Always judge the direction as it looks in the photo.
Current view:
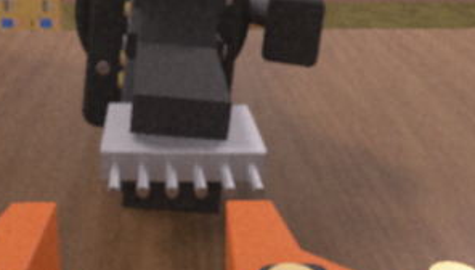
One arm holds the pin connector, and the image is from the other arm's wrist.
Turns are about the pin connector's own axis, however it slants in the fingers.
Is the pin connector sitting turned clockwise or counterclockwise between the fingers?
Counterclockwise
